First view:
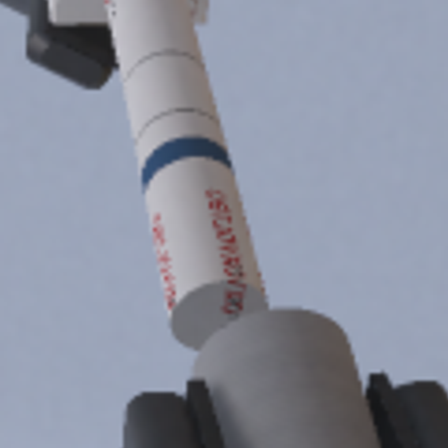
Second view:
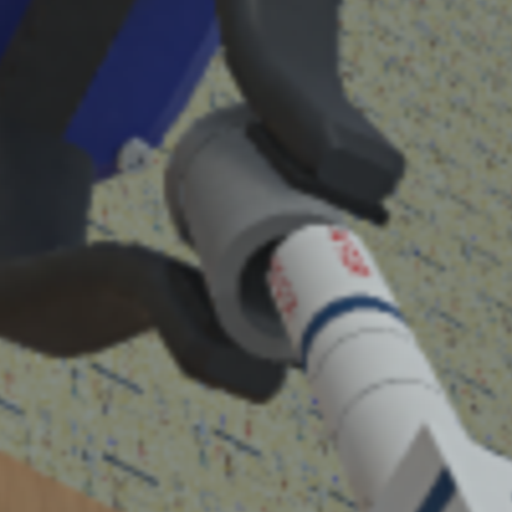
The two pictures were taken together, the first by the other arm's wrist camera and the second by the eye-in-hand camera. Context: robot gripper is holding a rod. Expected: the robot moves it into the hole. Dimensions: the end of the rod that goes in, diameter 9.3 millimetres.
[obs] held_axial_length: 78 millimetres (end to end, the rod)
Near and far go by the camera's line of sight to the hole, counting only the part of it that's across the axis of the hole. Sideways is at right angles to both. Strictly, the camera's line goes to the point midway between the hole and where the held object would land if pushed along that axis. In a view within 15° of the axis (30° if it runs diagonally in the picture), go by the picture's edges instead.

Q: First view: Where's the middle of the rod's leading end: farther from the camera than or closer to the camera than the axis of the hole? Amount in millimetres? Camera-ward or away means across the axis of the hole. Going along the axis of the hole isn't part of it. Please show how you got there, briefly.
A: The first view: tip at [219, 317], hole at [272, 366]
The second view: tip at [320, 273], hole at [291, 287]
Let g be the gap along the axis, d the offset away from the first view's camera, and s the offset to the right in the first view
s ≈ -3.7 mm
In the first view it looks 5.6 mm out along the axis: 0.74 g - 0.67 d - 0.01 s = 5.6
In the second view it looks -0.1 mm out along the axis: 0.38 g + 0.86 d + 0.35 s = -0.1
Solving: g = 6.3 mm, d = -1.4 mm
=> closer, 1.4 mm
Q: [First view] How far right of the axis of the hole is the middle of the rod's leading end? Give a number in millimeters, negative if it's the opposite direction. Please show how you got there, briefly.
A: Tip at [219, 317], hole at [272, 366]
Gap along the axis ≈ 6.2 mm
Pushed straight in, it lands at [230, 365]
Its miss has a component of 40.6 px left
Scale that way ≈ 11.11 px/mm
Offset = 40.6 / 11.11 = 3.7 mm
=> -3.7
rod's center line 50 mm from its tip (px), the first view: [149, 14]
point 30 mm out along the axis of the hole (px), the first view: [219, 157]
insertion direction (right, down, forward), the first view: [0.02, 0.62, -0.78]
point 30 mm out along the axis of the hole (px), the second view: [347, 418]
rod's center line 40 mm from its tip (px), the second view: [408, 461]
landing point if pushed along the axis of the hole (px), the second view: [310, 250]
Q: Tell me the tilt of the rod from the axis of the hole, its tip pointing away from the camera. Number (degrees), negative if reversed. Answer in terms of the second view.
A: 0
